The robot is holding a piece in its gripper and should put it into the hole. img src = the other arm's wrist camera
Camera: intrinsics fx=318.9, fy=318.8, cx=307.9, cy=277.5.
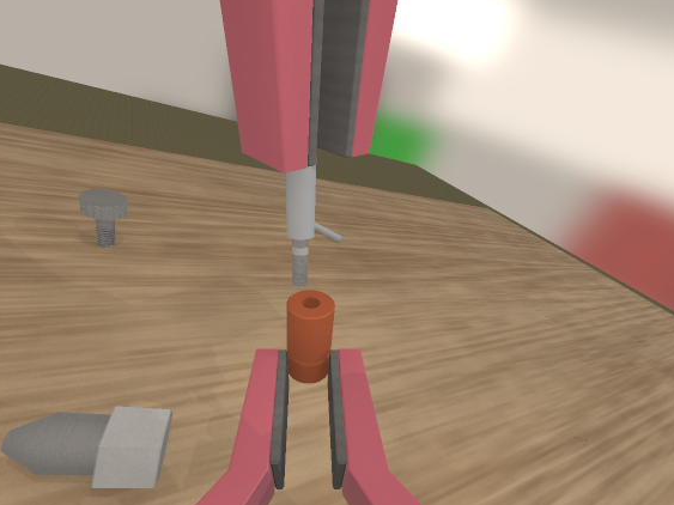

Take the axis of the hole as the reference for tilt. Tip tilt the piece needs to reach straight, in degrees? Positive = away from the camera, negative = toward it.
+7.5°
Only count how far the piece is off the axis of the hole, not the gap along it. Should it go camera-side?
Yes.
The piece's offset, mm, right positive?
-3 mm
